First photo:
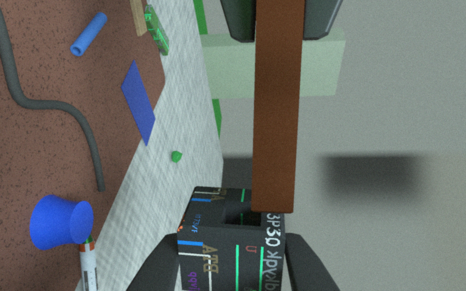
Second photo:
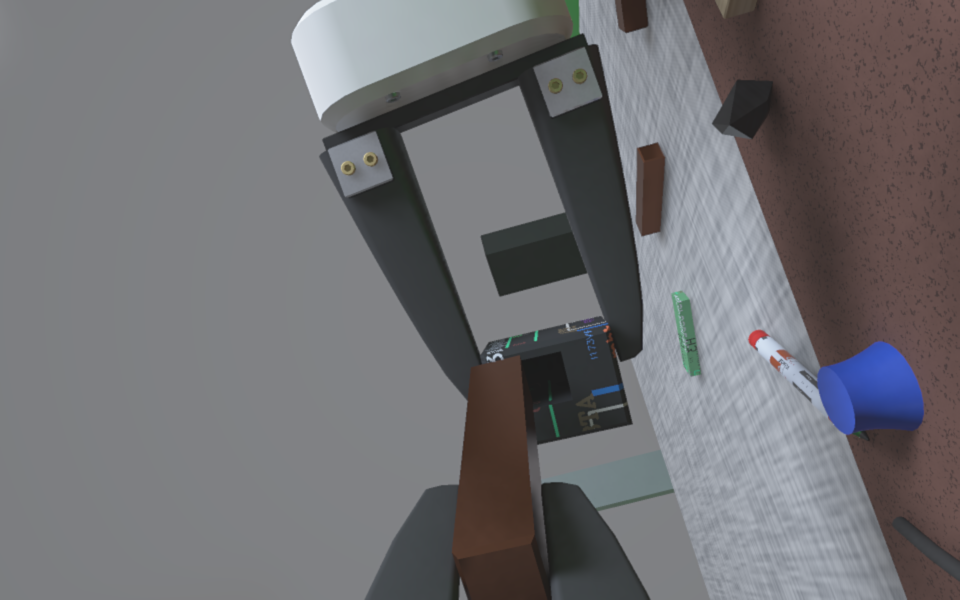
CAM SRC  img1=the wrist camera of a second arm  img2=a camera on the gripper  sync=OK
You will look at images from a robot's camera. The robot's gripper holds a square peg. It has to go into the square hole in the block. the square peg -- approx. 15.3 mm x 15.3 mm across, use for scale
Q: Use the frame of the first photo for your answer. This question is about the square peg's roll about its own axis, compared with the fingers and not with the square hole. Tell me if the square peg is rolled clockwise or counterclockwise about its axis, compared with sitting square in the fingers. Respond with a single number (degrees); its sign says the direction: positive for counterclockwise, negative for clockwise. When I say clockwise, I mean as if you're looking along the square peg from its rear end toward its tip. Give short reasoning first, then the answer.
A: Across its tip, its midline runs from (254, 205) to (288, 206)
Square in the fingers, that would run from (255, 203) to (288, 208)
So it's rolled about 13° counterclockwise
Answer: 13

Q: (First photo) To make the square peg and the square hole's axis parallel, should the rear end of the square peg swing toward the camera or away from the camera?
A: Toward

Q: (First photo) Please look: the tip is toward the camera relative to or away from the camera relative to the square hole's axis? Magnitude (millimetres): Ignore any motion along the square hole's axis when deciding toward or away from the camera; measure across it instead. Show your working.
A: Tip at (271, 205), square hole at (242, 212)
Gap along the axis ≈ 6.9 mm
Pushed straight in, it lands at (270, 220)
Its miss has a component of 5.9 px toward the camera
Scale that way ≈ 1.52 px/mm
Offset = 5.9 / 1.52 = 3.9 mm
Answer: Toward, 3.9 mm

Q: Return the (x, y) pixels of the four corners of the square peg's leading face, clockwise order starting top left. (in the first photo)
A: (255, 199), (287, 200), (290, 213), (253, 211)

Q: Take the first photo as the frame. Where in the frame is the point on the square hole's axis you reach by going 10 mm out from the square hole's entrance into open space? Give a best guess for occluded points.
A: (242, 192)

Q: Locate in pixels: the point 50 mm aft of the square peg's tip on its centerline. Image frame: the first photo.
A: (276, 74)

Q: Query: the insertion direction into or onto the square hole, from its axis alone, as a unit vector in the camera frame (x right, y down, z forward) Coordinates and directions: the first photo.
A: [0.00, 0.91, 0.42]

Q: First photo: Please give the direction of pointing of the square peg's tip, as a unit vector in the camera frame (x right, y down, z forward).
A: [-0.01, 0.98, 0.20]

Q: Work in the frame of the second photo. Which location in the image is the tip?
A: (501, 382)

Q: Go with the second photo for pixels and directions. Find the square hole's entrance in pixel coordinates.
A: (542, 381)

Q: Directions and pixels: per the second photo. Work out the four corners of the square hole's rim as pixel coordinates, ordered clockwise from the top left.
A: (511, 362), (560, 351), (572, 399), (523, 410)

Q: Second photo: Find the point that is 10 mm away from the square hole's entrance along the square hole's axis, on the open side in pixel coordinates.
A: (541, 387)

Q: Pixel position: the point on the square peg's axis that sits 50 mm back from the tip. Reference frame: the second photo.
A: (502, 469)

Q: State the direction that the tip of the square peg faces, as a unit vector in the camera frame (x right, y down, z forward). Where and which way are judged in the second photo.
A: [0.03, -0.29, 0.96]

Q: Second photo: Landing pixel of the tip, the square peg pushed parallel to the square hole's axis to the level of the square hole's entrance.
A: (503, 378)
